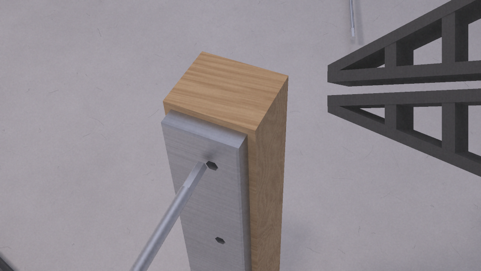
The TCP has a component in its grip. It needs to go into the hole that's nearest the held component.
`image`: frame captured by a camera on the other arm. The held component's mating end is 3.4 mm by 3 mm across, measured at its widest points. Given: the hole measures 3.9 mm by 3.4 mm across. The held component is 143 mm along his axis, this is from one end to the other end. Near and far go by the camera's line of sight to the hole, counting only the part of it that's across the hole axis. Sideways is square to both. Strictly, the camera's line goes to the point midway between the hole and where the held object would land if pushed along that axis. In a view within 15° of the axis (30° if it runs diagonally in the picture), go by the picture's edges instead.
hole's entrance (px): (212, 165)
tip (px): (201, 165)
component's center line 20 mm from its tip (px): (169, 219)
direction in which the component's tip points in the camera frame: [0.35, -0.62, 0.70]
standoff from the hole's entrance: 1.6 mm
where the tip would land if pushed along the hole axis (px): (204, 161)
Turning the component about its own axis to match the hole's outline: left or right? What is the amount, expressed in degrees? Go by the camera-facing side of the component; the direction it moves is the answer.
Hard to tell from this view: somewhere between 13 deg left and 22 deg right. I'd look again from closer, or from another side.
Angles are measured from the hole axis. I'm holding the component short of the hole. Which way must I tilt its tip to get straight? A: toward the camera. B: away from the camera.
A
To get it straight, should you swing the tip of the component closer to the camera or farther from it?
closer
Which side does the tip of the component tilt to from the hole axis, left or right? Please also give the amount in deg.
2 deg left
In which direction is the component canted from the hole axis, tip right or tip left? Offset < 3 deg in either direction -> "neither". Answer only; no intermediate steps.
neither
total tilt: 8 deg
